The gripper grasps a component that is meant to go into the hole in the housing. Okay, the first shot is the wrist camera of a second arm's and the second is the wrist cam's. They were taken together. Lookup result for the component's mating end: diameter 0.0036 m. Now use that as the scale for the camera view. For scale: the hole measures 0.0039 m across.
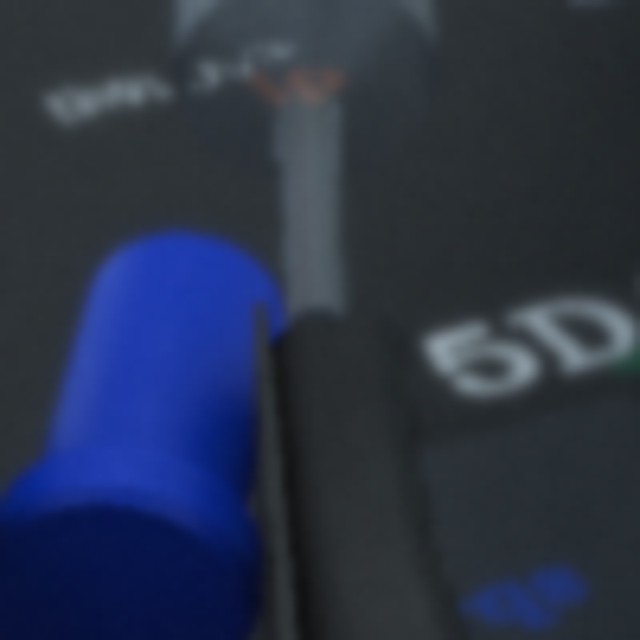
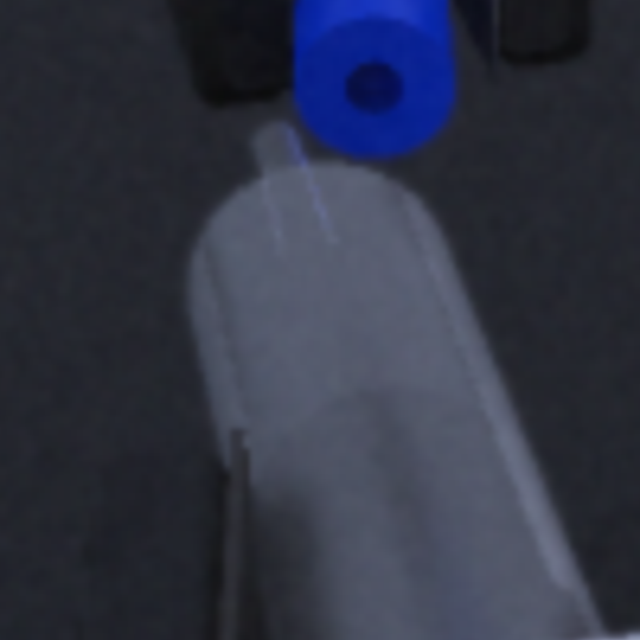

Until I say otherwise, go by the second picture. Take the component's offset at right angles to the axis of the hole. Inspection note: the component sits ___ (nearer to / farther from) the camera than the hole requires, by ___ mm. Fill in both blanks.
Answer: Farther from, 2.4 mm

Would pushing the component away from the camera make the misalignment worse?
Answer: Yes

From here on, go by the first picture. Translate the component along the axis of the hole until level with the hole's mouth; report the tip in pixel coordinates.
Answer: (310, 355)

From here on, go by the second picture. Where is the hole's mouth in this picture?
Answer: (374, 88)

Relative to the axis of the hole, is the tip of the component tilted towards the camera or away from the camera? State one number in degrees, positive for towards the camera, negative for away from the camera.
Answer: -7

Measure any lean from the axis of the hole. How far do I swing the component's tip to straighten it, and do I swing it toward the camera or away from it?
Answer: 7°, toward the camera

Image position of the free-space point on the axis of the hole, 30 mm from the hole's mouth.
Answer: (386, 327)

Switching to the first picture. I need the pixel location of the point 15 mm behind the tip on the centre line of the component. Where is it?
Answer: (309, 159)

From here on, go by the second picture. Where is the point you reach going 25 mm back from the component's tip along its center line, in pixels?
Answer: (324, 299)

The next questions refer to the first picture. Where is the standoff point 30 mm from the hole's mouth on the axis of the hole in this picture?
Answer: (251, 45)

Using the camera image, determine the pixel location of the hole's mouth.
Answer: (185, 316)

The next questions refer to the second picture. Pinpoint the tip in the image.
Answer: (275, 142)

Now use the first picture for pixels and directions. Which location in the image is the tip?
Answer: (315, 326)

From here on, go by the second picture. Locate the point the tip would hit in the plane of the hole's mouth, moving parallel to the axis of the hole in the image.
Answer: (275, 121)
